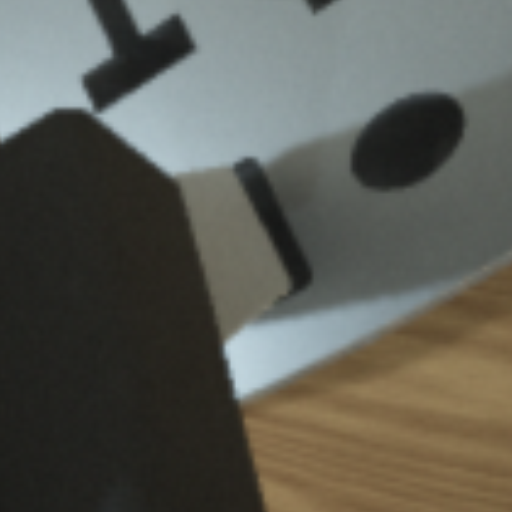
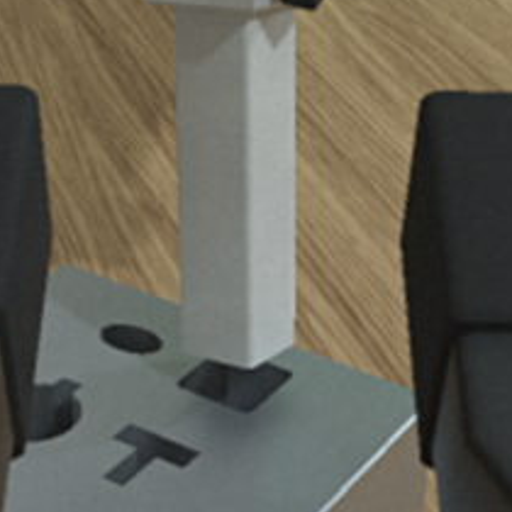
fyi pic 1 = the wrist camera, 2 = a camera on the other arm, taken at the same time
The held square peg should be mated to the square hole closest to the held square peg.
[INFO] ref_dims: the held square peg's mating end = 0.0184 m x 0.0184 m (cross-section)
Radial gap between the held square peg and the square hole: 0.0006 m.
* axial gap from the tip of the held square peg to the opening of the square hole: 8 mm

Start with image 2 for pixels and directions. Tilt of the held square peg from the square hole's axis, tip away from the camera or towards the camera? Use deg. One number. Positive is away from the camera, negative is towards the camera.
-11

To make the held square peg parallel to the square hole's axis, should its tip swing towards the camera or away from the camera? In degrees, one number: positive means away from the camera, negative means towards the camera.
11

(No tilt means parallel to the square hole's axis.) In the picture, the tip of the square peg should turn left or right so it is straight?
left
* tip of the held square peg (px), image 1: [198, 258]
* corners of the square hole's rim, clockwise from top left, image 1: [137, 220], [254, 151], [317, 281], [193, 346]
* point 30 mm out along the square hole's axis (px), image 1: [116, 261]
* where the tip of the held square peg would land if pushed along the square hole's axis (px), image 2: [237, 378]
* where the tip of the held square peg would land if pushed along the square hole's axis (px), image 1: [224, 255]
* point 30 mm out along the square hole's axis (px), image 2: [237, 260]
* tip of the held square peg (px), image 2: [238, 346]
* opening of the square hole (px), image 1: [224, 251]

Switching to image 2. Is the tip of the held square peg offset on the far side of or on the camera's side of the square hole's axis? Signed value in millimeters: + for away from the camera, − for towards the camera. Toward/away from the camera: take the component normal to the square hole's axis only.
0
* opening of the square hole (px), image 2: [235, 379]
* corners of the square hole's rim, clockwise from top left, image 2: [173, 385], [222, 345], [296, 373], [248, 415]
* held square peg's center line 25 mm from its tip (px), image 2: [237, 237]

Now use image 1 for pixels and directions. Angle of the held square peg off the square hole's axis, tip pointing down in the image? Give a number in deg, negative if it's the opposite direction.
-5

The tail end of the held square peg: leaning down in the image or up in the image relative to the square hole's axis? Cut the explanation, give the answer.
down
